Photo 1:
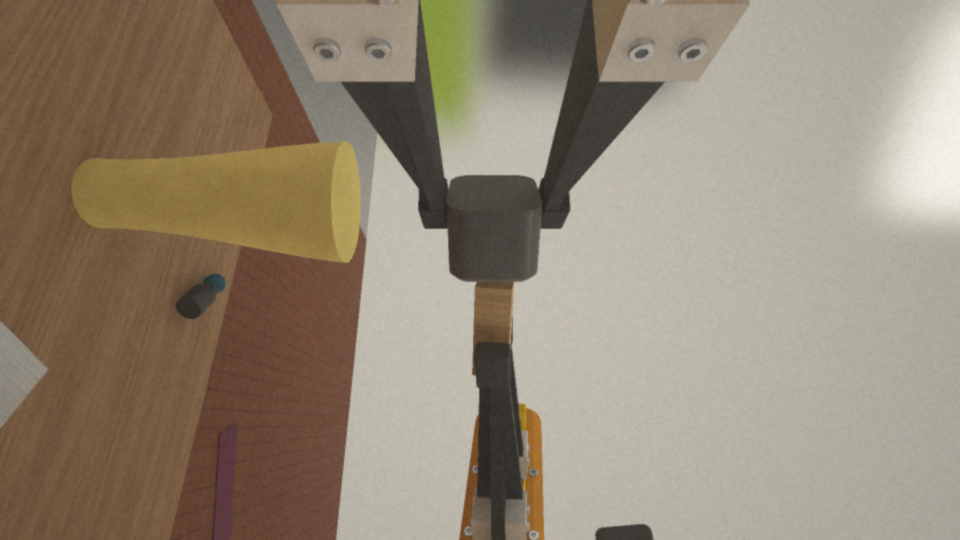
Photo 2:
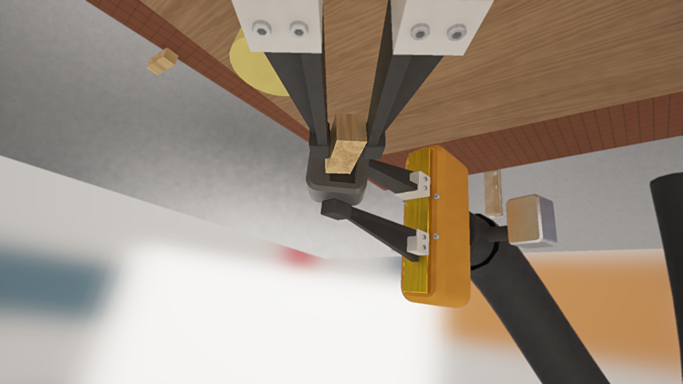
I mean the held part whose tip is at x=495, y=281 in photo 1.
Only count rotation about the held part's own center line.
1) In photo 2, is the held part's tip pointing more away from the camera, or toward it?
away

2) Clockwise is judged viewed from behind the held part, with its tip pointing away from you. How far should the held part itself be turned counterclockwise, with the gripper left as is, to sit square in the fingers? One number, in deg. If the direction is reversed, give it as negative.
-3

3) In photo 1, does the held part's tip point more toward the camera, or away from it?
toward
